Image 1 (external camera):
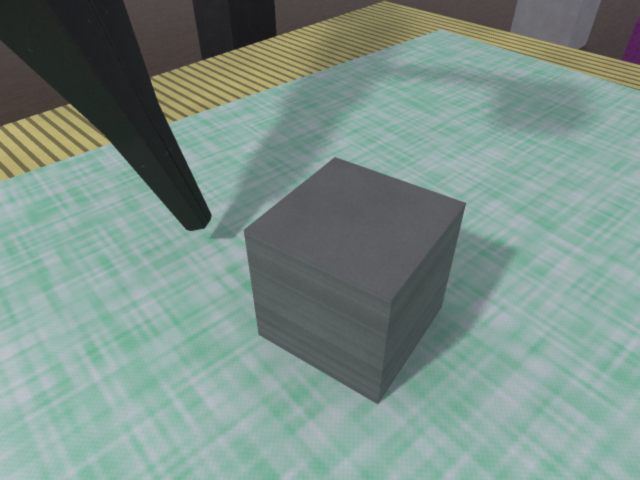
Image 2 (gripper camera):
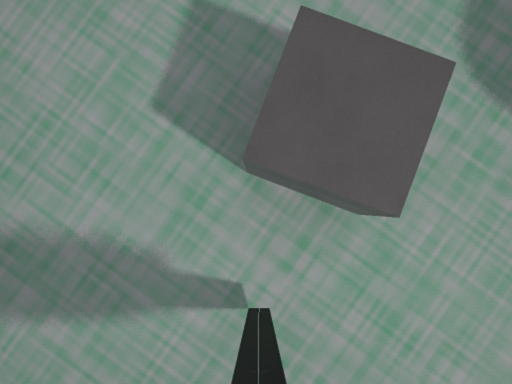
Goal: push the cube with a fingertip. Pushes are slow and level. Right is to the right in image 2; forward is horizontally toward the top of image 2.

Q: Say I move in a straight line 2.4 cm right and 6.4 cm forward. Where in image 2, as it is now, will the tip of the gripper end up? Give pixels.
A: [318, 156]

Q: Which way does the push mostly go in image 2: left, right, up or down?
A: up

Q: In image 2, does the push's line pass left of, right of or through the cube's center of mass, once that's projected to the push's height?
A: Through it

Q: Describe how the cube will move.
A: It slides along with almost no turn.
